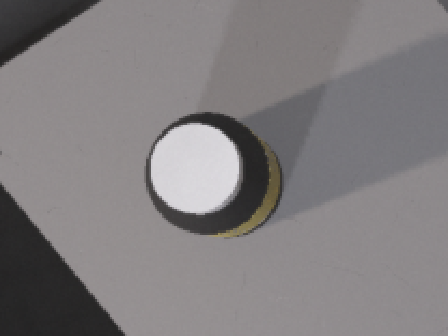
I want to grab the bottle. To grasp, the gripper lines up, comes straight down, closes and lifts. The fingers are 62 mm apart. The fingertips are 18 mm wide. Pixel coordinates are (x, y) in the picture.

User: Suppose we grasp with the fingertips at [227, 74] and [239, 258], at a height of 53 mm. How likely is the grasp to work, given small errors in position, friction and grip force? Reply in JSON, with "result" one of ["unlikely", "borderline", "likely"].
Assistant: {"result": "likely"}
